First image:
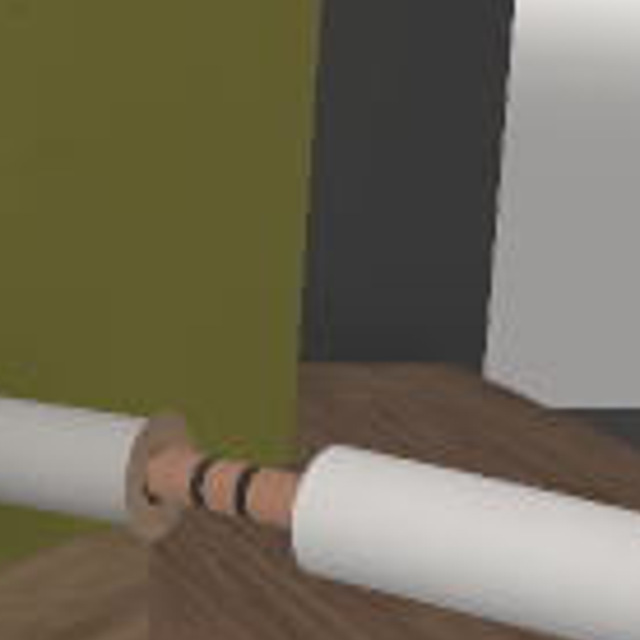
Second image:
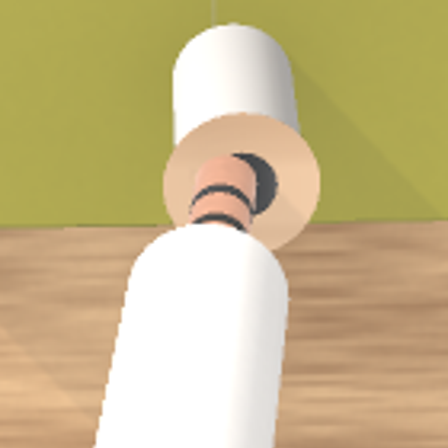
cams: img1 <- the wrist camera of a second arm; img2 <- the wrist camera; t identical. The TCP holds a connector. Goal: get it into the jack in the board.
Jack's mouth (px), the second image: (241, 185)
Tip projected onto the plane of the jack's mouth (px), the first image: (152, 470)

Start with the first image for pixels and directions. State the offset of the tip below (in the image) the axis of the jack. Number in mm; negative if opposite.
0

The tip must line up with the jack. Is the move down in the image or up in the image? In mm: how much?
0 mm
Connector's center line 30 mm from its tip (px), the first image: (546, 562)
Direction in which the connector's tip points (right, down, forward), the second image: [0.10, -0.58, 0.81]
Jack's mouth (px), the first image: (159, 475)
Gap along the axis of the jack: 0 mm
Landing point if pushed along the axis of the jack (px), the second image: (226, 177)

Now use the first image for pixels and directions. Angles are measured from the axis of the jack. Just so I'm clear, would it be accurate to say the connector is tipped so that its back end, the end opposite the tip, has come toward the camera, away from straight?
Yes

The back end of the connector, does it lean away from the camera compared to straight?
No
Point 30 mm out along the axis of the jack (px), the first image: (569, 549)
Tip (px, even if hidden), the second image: (226, 179)
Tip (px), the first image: (155, 470)

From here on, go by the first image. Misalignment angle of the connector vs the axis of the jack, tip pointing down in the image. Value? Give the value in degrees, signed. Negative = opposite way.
-2.5

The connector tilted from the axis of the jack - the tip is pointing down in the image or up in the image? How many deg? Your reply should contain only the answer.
Up, 2.5 degrees
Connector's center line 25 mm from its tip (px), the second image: (191, 401)

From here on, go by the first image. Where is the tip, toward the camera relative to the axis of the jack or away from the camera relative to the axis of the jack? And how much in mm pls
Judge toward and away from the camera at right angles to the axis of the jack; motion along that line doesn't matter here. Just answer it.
Toward, 1 mm

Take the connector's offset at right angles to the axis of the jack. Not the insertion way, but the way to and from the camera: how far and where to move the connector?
1 mm farther from the camera
